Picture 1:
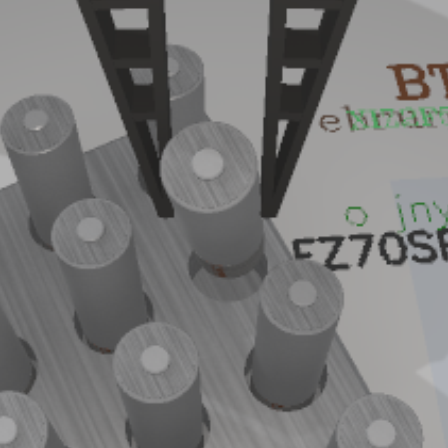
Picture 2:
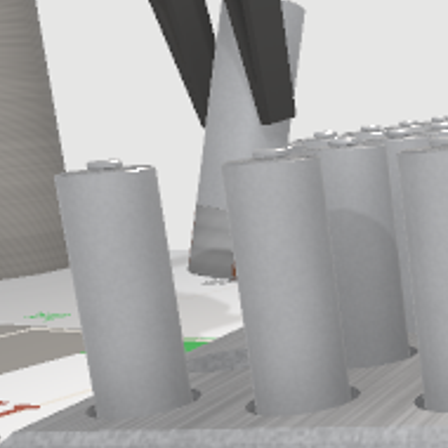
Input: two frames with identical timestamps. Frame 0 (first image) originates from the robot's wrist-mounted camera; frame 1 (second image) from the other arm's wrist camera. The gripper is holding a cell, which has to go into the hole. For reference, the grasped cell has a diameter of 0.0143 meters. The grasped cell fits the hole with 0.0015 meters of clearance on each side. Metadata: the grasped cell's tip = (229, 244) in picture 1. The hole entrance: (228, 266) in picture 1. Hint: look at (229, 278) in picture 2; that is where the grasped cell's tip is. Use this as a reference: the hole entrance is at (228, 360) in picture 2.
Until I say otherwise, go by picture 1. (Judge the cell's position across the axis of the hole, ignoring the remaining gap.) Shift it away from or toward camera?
Away
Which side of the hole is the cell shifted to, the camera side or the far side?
The camera side, 2.6 mm.
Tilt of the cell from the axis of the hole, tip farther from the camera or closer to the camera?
farther
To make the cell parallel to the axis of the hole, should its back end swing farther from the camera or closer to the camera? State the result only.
farther
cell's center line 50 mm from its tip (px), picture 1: (208, 165)
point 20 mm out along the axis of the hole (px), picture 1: (229, 219)
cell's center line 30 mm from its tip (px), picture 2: (250, 112)
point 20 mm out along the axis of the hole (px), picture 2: (212, 251)
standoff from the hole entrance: 14.6 mm
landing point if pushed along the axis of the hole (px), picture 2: (240, 356)
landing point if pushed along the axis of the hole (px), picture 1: (228, 276)
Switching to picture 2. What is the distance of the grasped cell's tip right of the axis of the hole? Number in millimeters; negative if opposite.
2.1
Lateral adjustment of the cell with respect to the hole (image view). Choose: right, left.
Left
